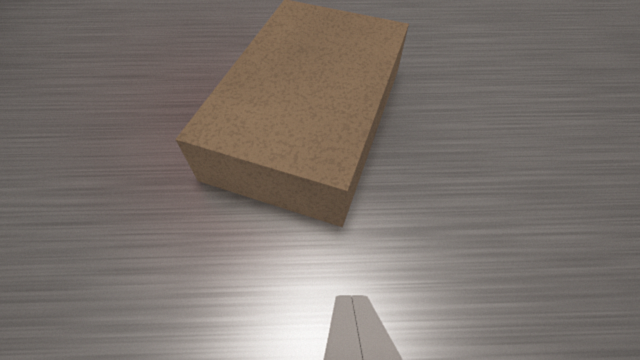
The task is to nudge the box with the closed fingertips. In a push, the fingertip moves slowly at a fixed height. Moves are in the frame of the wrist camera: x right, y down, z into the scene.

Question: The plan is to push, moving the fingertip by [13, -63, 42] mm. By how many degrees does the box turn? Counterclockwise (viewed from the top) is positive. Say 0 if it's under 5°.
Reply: 0
